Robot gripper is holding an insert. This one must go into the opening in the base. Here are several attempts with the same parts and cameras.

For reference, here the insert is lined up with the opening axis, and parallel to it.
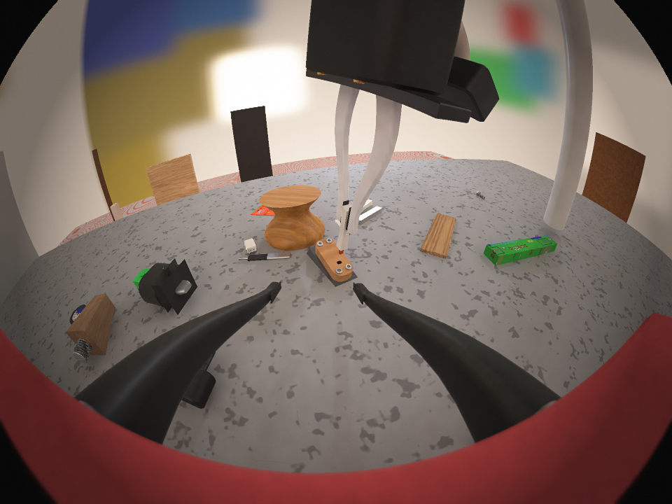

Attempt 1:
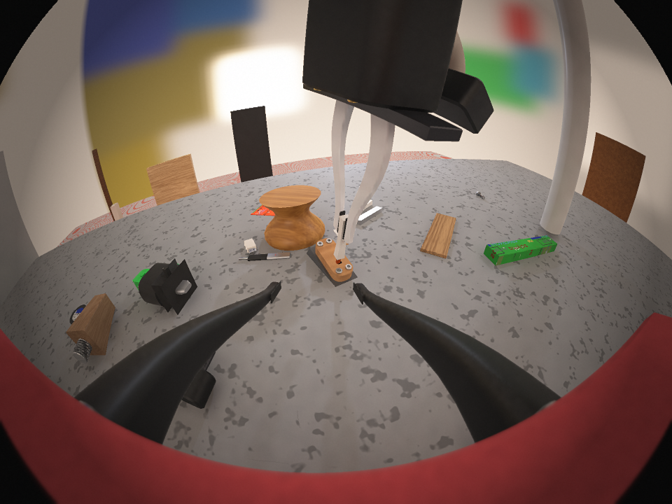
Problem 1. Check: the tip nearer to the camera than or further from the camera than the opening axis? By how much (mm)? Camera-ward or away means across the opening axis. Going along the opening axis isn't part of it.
3 mm nearer
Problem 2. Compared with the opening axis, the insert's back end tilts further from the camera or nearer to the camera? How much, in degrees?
4° further
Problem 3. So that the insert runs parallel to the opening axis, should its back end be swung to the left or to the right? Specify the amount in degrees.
0°

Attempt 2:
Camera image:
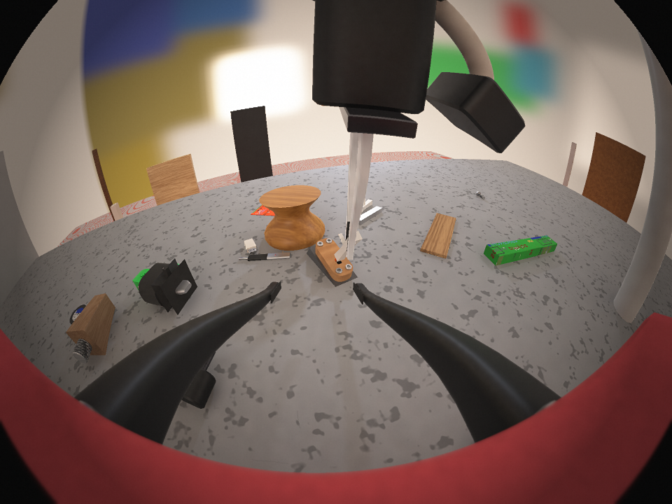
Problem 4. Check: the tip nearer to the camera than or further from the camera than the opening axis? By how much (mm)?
2 mm further
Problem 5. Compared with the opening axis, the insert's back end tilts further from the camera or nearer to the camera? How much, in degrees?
17° nearer
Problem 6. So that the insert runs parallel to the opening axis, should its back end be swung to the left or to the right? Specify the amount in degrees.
14° left

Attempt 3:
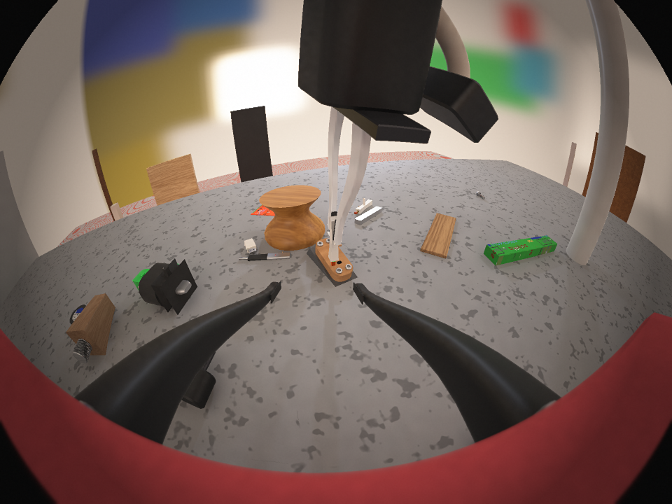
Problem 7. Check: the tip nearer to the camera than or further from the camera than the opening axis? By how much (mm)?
4 mm nearer
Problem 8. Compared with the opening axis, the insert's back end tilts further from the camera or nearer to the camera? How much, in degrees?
6° further
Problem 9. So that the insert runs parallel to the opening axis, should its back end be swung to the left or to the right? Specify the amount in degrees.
5° right

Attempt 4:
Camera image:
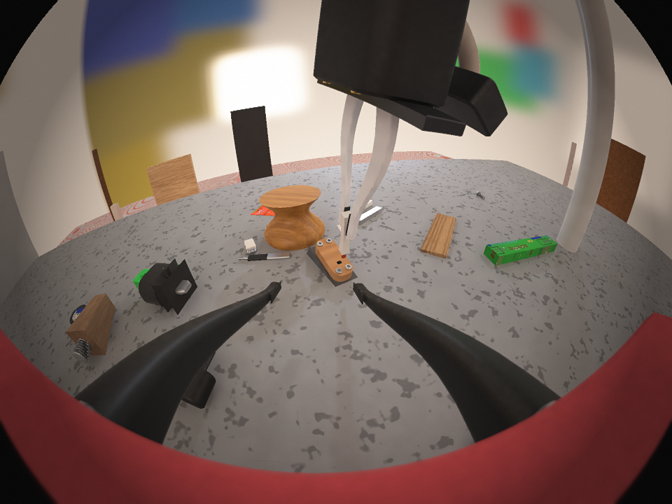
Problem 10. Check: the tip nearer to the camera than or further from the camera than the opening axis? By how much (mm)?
1 mm further
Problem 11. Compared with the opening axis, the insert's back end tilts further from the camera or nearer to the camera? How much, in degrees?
2° nearer
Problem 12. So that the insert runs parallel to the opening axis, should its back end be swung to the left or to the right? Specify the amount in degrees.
4° right

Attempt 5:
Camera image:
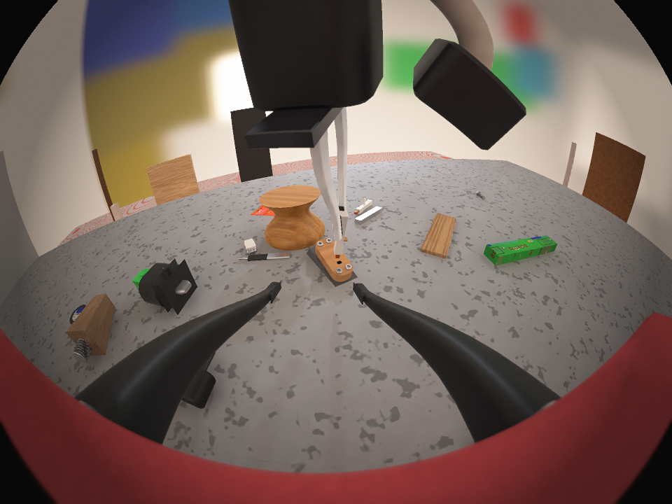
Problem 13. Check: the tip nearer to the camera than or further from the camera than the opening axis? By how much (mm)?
1 mm nearer
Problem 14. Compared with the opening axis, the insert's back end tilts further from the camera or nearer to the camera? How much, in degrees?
1° nearer
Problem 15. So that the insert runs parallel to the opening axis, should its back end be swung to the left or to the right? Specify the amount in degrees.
1° right

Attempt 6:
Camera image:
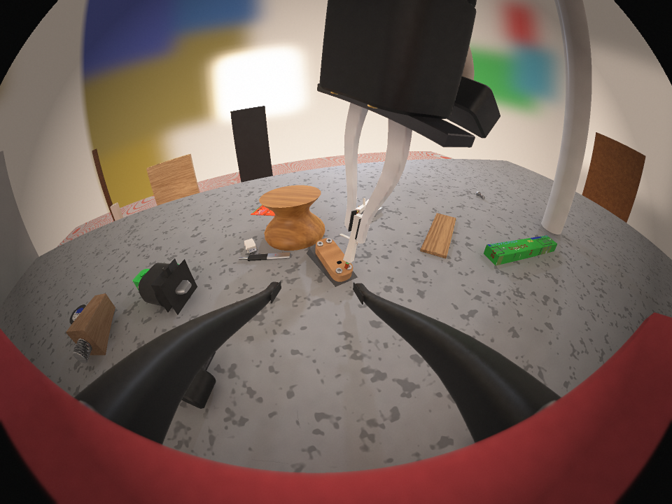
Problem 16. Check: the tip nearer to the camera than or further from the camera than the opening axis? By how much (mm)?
7 mm nearer
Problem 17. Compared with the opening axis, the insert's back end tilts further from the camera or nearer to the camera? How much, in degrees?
20° further
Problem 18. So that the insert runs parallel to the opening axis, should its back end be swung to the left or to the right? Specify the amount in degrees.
3° left

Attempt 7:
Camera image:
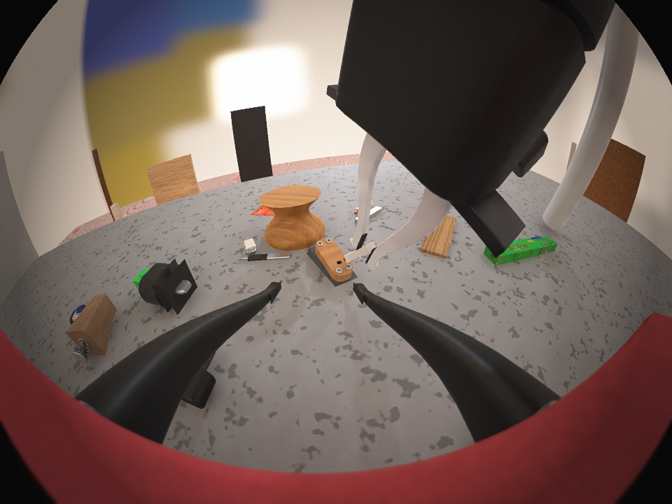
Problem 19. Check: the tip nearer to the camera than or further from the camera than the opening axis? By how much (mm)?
2 mm further
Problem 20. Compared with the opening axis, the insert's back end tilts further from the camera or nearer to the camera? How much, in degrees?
27° nearer
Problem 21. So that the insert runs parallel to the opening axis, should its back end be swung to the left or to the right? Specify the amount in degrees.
20° left
